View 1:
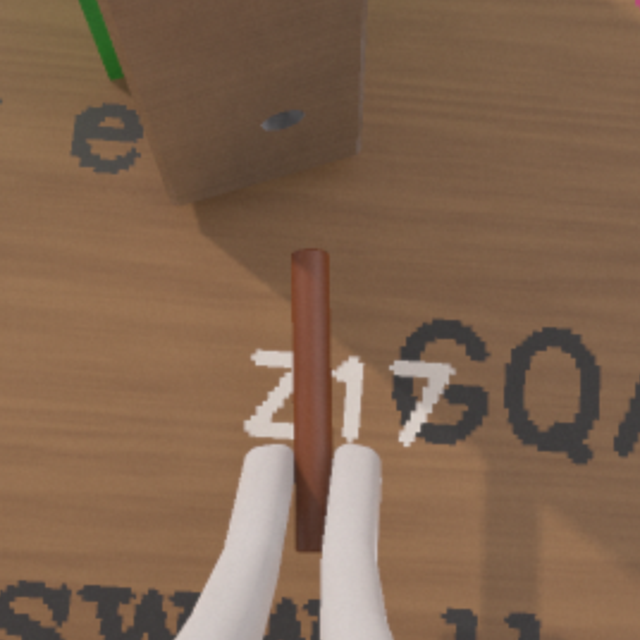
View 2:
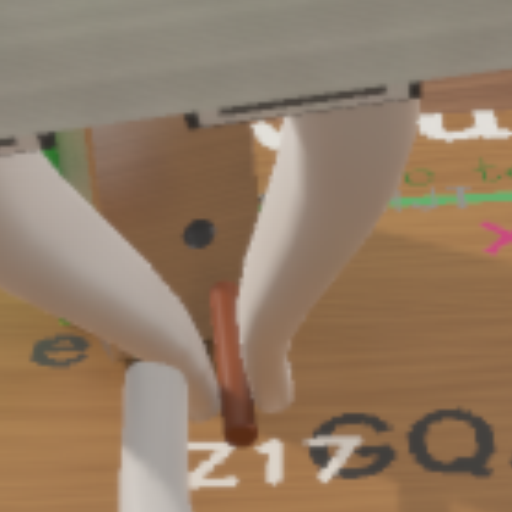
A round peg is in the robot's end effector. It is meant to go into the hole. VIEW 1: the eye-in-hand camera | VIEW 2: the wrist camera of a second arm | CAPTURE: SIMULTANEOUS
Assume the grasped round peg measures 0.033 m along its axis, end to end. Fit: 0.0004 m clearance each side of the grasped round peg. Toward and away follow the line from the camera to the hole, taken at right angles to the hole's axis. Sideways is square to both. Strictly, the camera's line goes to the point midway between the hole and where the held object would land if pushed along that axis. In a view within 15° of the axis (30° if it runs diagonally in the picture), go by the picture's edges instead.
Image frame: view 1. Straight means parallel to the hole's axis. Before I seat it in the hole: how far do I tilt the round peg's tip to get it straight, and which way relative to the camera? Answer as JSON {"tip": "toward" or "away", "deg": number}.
{"tip": "away", "deg": 2}
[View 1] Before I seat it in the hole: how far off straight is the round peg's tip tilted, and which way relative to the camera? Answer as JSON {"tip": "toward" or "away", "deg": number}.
{"tip": "toward", "deg": 2}
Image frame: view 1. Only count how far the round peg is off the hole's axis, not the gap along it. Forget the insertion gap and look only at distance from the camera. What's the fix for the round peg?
Move it toward the camera.
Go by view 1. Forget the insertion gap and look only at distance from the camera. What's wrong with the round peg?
Too far from the camera.
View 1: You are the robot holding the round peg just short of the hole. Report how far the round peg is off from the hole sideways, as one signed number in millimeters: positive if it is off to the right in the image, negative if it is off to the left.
-1.7 mm
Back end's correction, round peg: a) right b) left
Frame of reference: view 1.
a
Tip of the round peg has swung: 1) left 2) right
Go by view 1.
2
